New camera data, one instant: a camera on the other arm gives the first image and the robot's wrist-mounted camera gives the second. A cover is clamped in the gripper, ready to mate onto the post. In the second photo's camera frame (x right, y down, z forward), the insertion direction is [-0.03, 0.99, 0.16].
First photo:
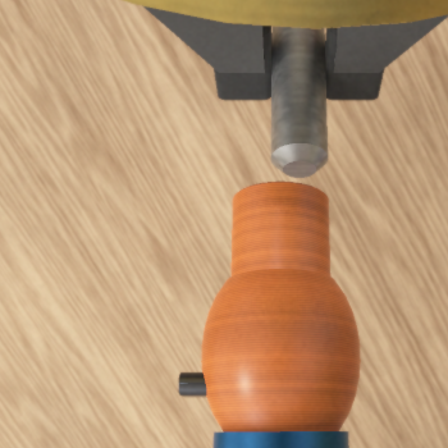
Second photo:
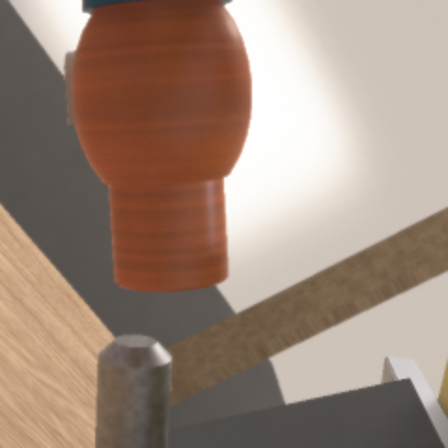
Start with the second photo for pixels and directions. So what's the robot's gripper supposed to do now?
Swing the cover's back end 5° right, pivoting on its leading end. Move the cover 4 mm left and 3 mm towards the camera. Then push it straight on.
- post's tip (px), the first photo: [299, 169]
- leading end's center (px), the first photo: [280, 200]
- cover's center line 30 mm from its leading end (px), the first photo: [281, 400]
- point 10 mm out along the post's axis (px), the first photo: [300, 225]
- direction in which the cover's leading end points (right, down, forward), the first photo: [0.00, -0.97, 0.25]
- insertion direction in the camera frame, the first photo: [0.00, -0.94, 0.34]
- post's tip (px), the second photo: [135, 340]
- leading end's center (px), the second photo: [171, 279]
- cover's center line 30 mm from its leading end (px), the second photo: [158, 42]
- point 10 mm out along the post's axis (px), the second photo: [138, 264]
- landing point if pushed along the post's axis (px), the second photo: [169, 336]
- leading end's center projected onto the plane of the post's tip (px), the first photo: [280, 156]
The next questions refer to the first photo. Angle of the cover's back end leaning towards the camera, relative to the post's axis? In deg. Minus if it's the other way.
-5
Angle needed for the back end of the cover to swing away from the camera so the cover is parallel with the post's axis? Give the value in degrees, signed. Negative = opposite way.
-5
